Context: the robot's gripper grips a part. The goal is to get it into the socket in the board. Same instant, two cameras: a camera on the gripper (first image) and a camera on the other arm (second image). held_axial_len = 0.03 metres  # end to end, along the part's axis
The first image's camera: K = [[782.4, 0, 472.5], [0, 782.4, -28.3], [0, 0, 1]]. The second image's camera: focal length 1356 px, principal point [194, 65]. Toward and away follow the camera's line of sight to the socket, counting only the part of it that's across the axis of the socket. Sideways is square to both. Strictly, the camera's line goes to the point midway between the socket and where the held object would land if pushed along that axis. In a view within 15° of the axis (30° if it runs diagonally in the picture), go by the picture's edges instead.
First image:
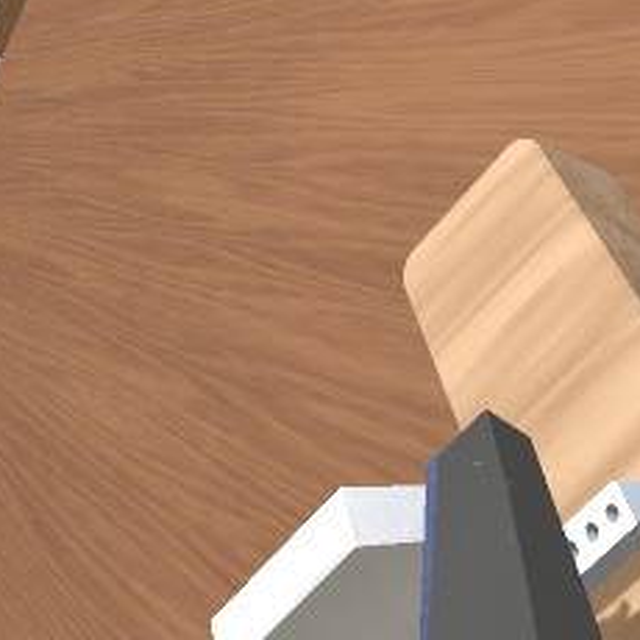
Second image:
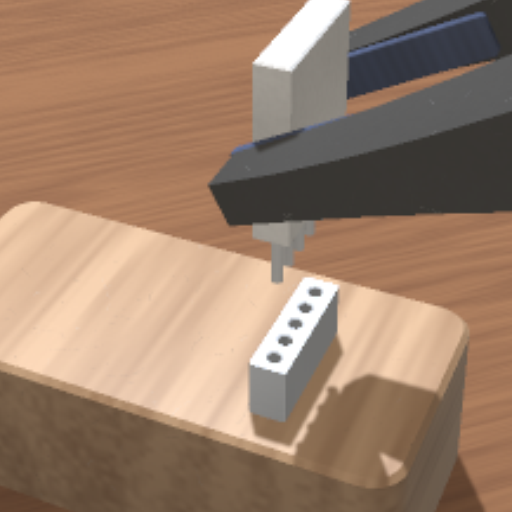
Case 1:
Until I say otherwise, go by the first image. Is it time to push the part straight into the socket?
Yes. It's lined up and straight, so guide it straight in.
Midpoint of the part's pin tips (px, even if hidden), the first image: [508, 558]
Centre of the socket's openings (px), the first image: [570, 551]
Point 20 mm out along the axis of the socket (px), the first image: [452, 564]
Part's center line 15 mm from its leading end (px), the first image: [406, 570]
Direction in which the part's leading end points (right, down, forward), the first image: [0.67, 0.40, 0.63]
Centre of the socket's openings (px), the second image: [295, 323]
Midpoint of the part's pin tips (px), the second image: [298, 247]
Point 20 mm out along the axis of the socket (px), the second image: [298, 189]
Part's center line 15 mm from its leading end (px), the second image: [301, 142]
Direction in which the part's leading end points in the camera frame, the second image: [0.02, 0.88, 0.47]
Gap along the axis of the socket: 11.5 mm
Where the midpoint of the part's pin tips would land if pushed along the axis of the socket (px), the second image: [297, 322]
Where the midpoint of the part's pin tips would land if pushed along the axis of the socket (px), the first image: [572, 551]
